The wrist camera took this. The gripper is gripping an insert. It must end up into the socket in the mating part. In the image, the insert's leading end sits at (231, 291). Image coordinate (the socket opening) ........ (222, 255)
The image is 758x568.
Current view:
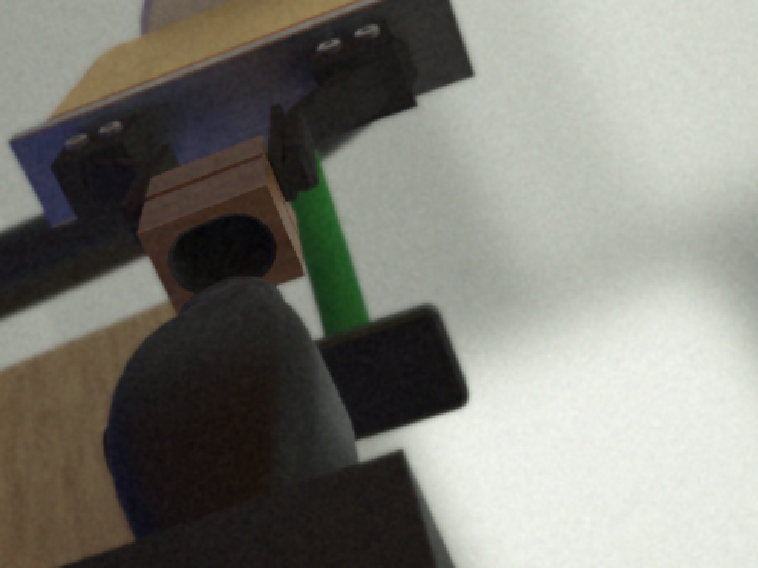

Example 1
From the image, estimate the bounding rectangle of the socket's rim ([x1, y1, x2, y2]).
[172, 217, 271, 291]
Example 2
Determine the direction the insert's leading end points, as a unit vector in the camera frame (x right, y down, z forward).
[-0.02, -0.33, 0.94]
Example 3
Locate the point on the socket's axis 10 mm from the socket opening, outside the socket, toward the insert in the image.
(221, 289)
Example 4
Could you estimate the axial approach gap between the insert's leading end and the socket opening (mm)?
7.7 mm
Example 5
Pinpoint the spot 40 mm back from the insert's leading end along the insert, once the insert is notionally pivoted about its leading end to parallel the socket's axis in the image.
(232, 506)
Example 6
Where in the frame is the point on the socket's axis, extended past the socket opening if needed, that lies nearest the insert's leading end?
(221, 280)
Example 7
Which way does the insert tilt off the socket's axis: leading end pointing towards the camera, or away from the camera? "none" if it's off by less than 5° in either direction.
none
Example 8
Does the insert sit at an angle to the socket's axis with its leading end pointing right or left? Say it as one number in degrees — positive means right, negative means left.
0
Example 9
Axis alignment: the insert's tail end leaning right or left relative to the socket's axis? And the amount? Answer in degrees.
0°
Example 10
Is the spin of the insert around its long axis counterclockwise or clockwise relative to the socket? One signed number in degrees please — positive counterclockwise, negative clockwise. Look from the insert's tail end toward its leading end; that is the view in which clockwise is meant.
1
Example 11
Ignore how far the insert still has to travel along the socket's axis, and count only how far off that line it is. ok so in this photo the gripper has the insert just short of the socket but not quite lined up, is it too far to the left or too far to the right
too far to the right
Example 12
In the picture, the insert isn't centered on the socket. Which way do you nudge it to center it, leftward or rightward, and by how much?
Leftward, 1.4 mm
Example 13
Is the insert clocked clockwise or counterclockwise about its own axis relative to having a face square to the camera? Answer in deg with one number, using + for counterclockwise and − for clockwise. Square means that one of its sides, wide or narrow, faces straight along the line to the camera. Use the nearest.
22
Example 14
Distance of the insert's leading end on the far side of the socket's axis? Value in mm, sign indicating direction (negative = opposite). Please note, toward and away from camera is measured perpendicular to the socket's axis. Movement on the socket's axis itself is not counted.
1.7
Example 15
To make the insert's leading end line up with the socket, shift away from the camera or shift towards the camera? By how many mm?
towards, 1.7 mm
